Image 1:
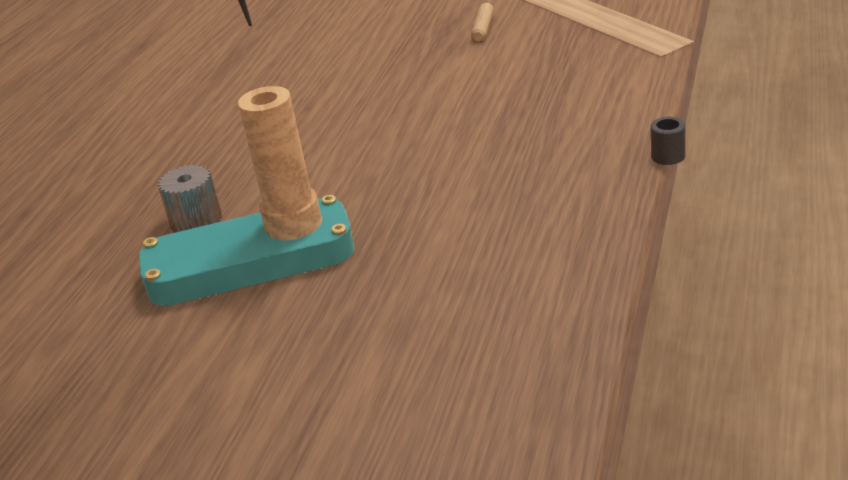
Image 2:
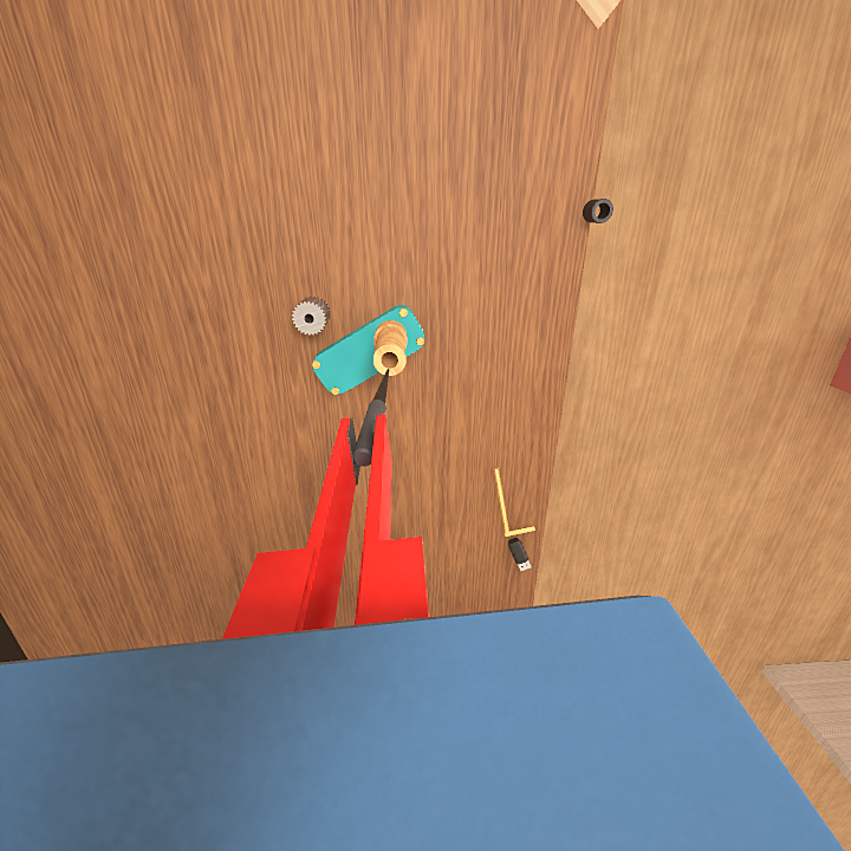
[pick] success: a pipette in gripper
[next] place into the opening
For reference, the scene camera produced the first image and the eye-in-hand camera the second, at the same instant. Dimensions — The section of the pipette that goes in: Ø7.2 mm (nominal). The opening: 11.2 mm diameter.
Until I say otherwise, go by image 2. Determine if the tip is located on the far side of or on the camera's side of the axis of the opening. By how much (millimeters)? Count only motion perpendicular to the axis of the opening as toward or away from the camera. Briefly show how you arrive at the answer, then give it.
Image 2: tip at x=388, y=370, opening at x=389, y=360
Image 1: tip at x=250, y=25, opening at x=263, y=98
Let g be the gap along the axis, d the offset away from image 2's camera, and s the offset to the right in image 2
s ≈ -0.6 mm
In image 2 it looks 5.7 mm out along the axis: 0.29 g + 0.96 d = 5.7
In image 1 it looks 28.7 mm out along the axis: 0.9 g - 0.36 d - 0.24 s = 28.7
Solving: g = 30.4 mm, d = -3.3 mm
So: Camera's side, 3.3 mm
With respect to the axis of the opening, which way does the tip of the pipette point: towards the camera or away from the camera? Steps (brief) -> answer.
Tip at x=388, y=370
50 mm back along its center line: x=377, y=408
If it were straight, that would be at x=386, y=402
The difference has a component of 6.0 px away from the camera
At about 1.91 px/mm, that's 6.0 / 1.91 = 3.1 mm
Its tail end leans asin(3.1 / 50) = 4° that way, so its tip points towards the camera
So: Towards
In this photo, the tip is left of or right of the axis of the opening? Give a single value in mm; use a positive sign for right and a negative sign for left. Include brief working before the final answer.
Tip at x=388, y=370, opening at x=389, y=360
Gap along the axis ≈ 30.3 mm
Pushed straight in, it lands at x=389, y=355
Its miss has a component of 0.9 px left
Scale that way ≈ 1.55 px/mm
Offset = 0.9 / 1.55 = 0.6 mm
So: -0.6
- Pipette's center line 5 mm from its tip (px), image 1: x=246, y=14
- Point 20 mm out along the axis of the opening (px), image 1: x=253, y=53
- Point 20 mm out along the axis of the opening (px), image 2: x=389, y=370
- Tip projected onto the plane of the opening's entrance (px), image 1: x=266, y=94
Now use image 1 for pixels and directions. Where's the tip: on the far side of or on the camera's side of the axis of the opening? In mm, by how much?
Far side, 3.1 mm
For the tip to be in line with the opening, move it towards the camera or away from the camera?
Towards
